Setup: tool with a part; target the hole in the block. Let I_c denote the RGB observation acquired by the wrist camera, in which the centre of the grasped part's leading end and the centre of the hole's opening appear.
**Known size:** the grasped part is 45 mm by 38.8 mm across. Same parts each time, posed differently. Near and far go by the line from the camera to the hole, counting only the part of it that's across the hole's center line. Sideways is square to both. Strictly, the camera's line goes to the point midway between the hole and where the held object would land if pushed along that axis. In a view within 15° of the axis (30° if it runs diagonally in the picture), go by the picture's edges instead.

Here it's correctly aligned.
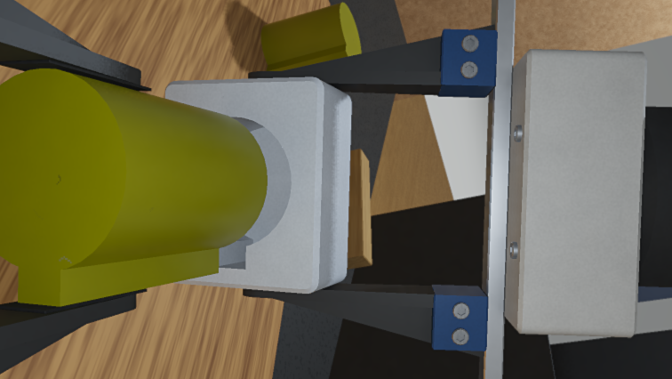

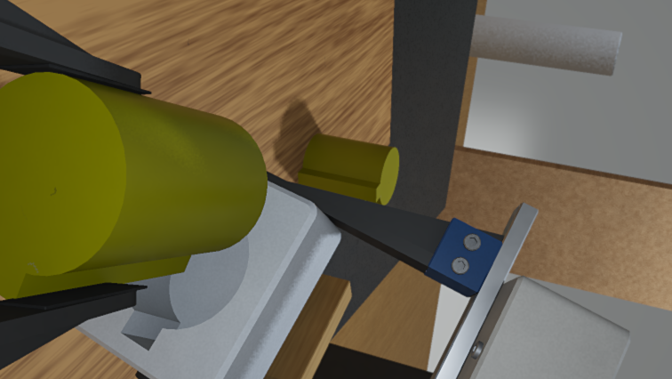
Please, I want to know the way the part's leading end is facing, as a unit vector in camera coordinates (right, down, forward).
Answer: [0.27, -0.01, 0.96]

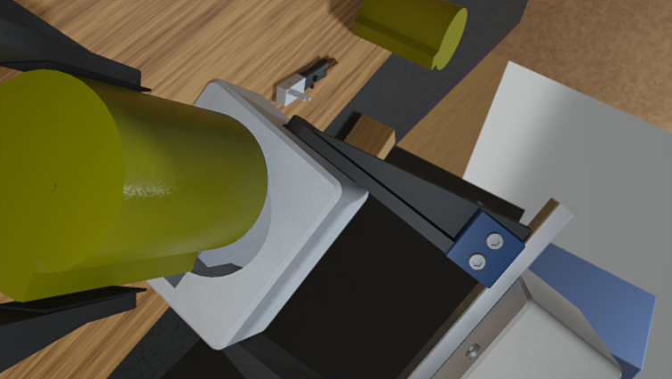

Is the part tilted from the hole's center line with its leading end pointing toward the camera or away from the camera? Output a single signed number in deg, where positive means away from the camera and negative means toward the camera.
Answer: 0

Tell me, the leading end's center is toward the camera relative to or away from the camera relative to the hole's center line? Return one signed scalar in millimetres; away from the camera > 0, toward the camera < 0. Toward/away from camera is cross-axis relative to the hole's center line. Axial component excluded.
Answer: -3.3

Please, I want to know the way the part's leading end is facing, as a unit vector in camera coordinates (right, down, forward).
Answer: [0.27, -0.02, 0.96]

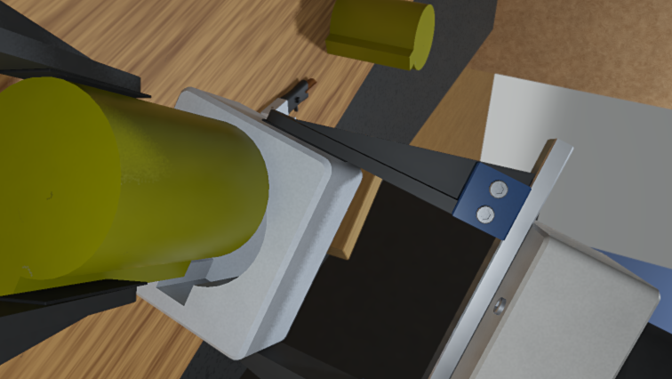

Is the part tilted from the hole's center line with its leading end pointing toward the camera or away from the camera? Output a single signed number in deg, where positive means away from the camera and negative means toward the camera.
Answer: 0

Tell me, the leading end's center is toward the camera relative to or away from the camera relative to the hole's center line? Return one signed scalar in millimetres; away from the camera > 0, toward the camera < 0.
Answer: -2.9

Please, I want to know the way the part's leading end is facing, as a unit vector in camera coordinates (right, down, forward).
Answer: [0.29, 0.00, 0.96]

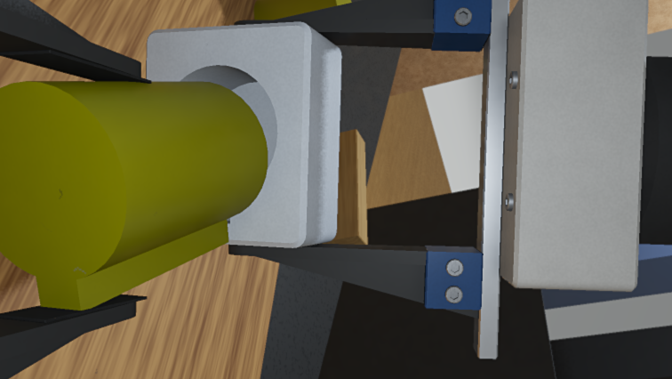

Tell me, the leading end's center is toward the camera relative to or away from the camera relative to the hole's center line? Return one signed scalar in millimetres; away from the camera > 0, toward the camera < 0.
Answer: -2.5

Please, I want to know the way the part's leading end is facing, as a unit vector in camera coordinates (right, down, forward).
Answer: [0.28, -0.21, 0.94]

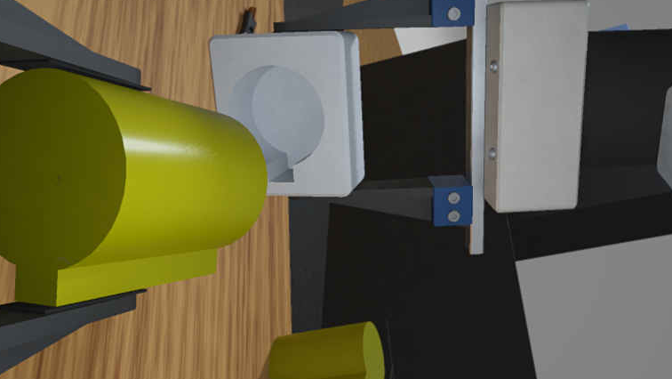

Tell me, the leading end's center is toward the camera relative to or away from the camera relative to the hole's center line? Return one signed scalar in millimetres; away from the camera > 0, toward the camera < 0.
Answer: -1.4

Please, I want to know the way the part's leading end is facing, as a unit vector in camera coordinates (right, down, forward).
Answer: [0.27, -0.01, 0.96]

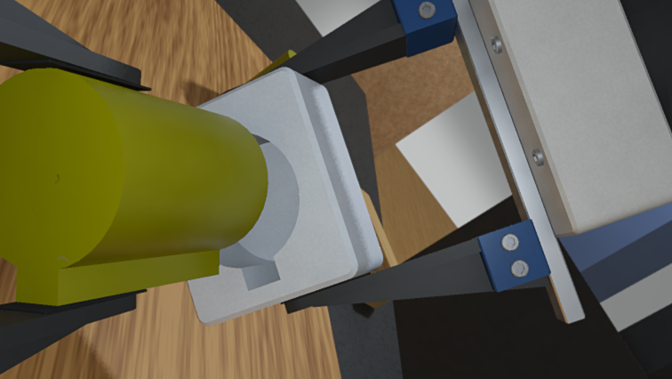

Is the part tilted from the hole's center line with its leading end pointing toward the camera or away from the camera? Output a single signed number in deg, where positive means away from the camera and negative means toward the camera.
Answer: 0

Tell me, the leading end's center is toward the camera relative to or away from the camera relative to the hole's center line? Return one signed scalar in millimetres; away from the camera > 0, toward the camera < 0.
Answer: 5.1

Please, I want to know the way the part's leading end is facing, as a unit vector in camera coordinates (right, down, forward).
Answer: [0.28, 0.00, 0.96]
